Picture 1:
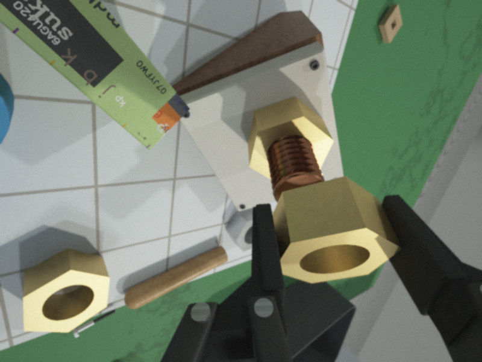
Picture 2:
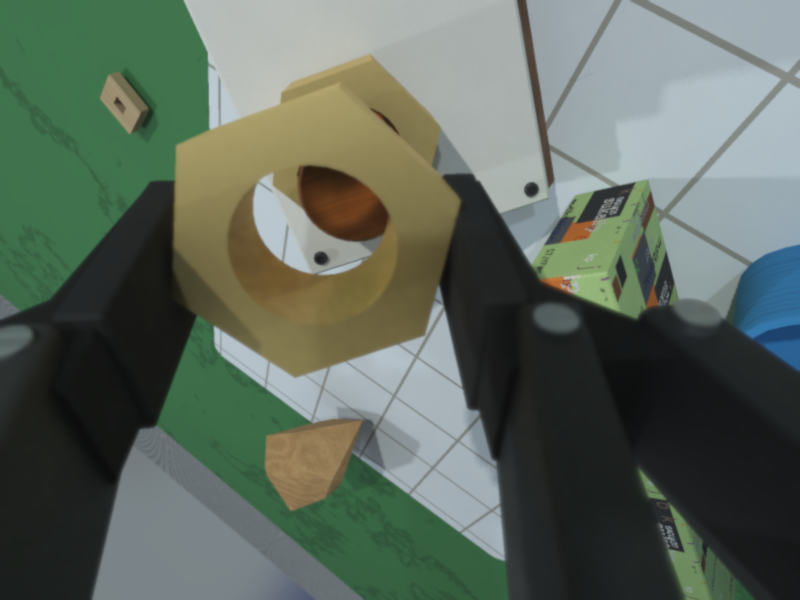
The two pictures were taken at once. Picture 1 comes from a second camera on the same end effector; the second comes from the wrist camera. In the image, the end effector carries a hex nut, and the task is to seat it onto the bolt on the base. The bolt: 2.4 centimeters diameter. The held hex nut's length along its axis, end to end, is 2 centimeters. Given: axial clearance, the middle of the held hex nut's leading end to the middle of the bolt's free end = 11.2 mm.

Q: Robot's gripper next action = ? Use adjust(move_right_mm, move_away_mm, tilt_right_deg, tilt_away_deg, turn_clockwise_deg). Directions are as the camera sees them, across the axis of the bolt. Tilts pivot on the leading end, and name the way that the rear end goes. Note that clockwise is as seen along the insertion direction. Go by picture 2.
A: adjust(5.9, -1.4, 0, 5, 0)
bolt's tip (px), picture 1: (300, 193)
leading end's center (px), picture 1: (320, 211)
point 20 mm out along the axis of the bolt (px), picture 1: (310, 232)
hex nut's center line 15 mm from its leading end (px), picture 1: (330, 246)
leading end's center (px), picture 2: (321, 212)
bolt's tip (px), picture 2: (355, 190)
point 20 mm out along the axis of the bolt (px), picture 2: (355, 226)
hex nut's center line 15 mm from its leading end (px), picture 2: (316, 238)
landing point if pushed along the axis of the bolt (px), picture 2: (325, 193)
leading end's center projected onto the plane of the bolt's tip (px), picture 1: (314, 191)
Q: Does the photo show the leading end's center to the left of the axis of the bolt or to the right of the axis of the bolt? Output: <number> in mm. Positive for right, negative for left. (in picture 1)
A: 6.0
